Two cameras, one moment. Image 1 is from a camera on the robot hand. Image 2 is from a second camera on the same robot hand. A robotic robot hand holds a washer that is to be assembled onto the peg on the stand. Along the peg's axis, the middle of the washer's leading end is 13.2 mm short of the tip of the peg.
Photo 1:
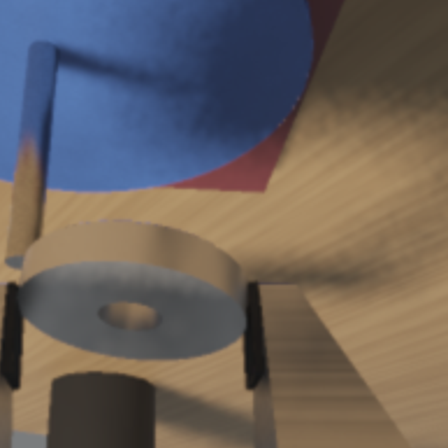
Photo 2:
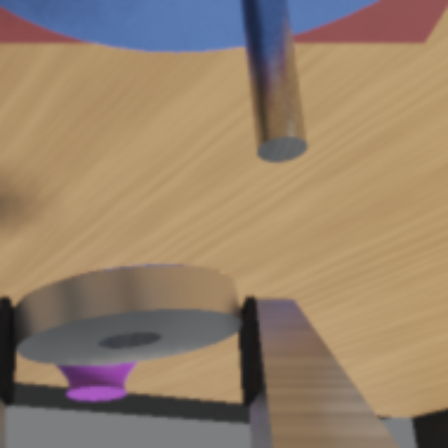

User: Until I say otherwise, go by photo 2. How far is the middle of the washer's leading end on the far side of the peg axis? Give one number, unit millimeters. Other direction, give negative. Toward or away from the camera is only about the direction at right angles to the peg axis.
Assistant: 21

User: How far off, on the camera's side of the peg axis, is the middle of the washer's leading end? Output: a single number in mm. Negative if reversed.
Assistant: -21

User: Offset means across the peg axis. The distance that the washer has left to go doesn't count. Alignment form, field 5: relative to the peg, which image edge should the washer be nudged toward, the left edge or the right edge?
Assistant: Right edge

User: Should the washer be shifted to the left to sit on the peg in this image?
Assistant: No

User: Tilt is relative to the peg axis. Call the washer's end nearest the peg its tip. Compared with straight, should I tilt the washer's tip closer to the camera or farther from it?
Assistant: Farther from the camera.

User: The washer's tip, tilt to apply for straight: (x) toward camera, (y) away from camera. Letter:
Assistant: y

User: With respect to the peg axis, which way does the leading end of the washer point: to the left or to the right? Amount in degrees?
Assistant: 4 degrees left

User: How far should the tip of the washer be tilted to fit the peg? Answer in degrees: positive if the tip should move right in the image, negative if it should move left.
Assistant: +4°
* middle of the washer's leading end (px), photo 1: [134, 279]
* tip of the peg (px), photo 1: [22, 263]
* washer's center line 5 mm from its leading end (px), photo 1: [131, 307]
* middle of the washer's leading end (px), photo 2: [125, 300]
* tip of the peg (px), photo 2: [282, 150]
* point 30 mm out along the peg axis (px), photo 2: [307, 354]
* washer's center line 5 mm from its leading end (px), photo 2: [128, 330]
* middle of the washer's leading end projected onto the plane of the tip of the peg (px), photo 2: [122, 227]
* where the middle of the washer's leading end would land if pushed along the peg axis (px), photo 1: [137, 208]
